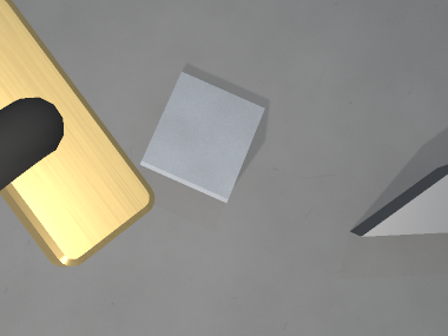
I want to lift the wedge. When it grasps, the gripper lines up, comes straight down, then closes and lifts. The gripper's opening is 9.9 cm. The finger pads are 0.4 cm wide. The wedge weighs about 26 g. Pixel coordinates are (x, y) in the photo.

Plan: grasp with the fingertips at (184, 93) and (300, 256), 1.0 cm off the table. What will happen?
It slips out of the fingers as they lift.
